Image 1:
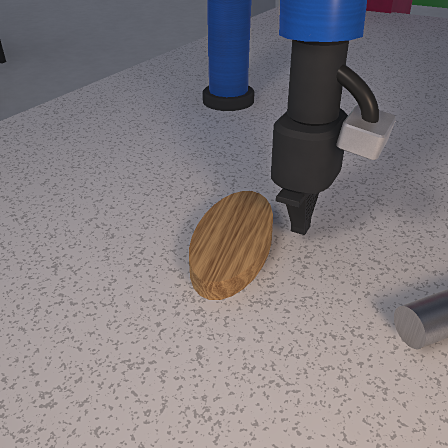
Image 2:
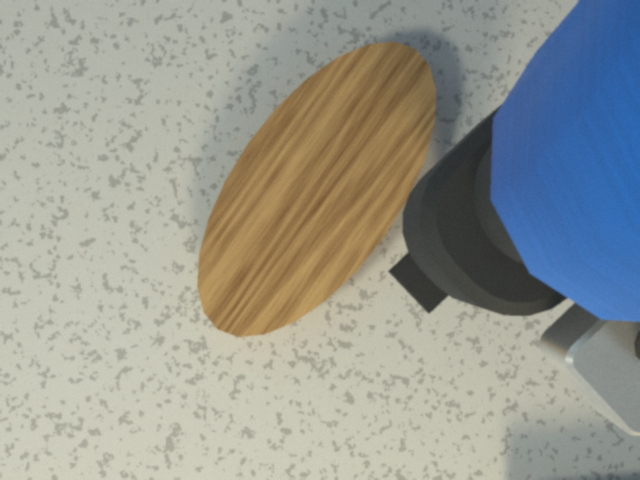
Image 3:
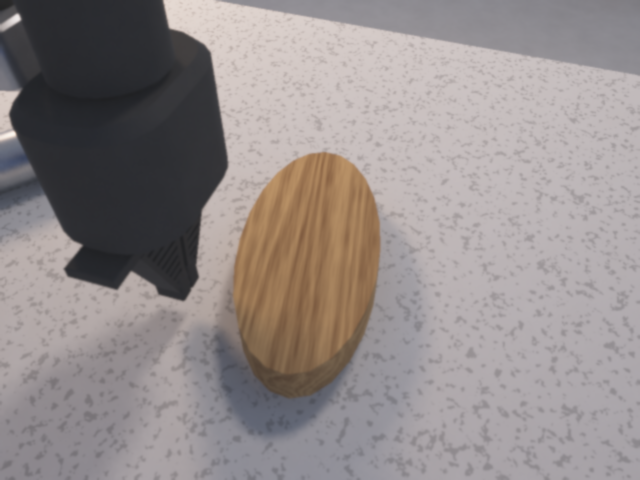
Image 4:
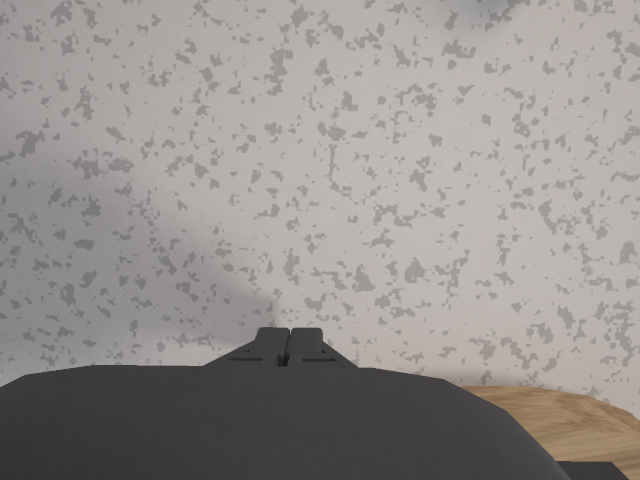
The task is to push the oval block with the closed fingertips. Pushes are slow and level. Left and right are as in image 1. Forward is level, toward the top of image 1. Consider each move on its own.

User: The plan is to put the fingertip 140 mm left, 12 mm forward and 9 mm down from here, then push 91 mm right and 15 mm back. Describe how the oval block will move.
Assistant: It slides, and turns clockwise by about 25° (seen from above).

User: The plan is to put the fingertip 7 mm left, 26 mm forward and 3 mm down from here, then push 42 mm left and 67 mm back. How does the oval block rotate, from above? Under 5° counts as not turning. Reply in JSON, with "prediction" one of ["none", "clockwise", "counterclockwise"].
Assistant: {"prediction": "clockwise"}

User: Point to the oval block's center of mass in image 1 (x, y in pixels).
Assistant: (232, 239)

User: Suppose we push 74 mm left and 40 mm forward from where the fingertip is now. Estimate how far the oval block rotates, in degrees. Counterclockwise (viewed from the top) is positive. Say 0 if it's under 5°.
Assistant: 38

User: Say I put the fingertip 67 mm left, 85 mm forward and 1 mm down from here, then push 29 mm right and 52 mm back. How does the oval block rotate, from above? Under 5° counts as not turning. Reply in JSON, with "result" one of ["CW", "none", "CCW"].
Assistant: {"result": "CW"}

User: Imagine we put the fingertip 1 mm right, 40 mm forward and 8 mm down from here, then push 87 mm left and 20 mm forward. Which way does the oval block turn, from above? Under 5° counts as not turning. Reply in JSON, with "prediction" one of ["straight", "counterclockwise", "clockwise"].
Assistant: {"prediction": "counterclockwise"}

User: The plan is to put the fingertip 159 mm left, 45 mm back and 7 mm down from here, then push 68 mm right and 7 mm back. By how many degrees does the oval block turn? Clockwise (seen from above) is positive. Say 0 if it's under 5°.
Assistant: -19

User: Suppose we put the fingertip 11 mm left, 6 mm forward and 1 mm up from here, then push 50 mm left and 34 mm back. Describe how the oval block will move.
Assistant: It slides, and turns clockwise by about 20° (seen from above).

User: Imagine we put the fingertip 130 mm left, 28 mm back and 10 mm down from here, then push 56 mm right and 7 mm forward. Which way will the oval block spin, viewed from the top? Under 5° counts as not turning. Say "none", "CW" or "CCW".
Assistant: CCW

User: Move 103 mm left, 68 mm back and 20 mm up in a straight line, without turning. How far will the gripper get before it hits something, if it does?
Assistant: About 28 mm

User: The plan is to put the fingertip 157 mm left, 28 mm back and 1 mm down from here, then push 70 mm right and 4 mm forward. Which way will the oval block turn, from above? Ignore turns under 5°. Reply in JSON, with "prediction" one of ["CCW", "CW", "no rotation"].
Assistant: {"prediction": "CCW"}

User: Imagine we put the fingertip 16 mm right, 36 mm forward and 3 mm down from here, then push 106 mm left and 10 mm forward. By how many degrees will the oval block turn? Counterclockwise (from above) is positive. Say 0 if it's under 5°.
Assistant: 41
